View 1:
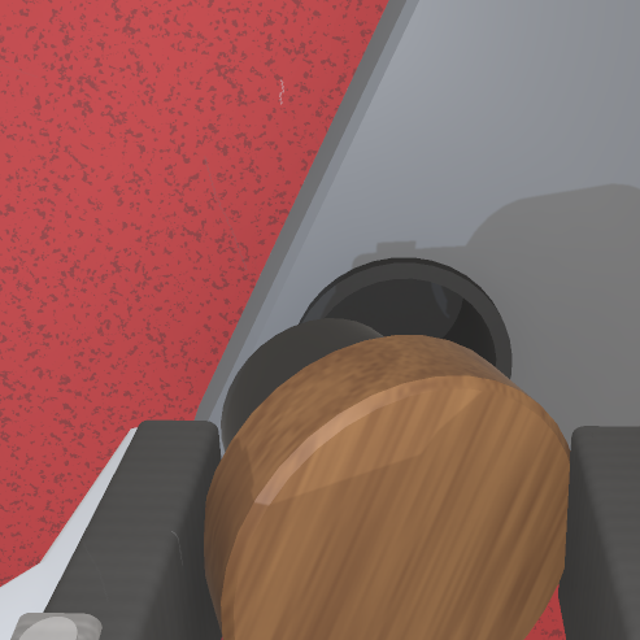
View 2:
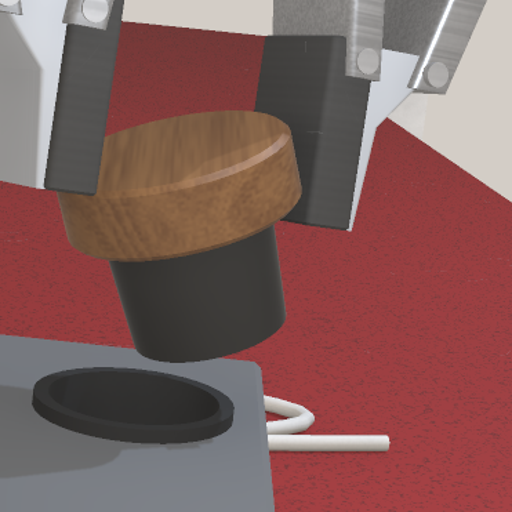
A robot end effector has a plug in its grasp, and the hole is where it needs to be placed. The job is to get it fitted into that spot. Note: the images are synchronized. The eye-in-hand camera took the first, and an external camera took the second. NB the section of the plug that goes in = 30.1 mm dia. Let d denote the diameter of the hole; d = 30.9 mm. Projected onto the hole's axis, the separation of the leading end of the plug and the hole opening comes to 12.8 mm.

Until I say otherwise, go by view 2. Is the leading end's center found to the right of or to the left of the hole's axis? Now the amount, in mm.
12.2 mm right

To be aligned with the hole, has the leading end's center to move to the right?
no

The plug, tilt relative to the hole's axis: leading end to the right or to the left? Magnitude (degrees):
18° right

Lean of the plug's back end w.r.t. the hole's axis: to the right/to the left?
left

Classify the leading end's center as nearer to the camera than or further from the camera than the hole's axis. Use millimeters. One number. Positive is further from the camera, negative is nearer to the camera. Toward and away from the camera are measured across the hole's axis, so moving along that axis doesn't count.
5.4

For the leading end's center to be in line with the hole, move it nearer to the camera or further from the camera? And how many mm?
5.4 mm nearer

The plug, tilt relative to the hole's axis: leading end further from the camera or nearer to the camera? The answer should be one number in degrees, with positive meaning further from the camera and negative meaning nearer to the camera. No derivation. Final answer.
9

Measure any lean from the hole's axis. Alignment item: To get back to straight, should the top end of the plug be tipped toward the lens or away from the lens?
The top end should be tipped 9° away from the lens.
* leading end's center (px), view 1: (317, 409)
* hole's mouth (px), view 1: (402, 368)
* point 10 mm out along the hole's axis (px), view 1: (407, 399)
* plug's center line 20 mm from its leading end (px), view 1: (369, 487)
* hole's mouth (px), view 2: (134, 397)
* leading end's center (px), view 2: (209, 328)
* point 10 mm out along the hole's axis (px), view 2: (139, 343)
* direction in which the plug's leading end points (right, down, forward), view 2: [0.19, 0.92, 0.34]
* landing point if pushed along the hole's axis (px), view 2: (202, 395)
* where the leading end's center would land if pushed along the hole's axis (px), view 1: (319, 368)

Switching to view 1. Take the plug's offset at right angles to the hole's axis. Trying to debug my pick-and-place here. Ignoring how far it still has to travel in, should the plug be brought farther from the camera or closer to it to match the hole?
Farther
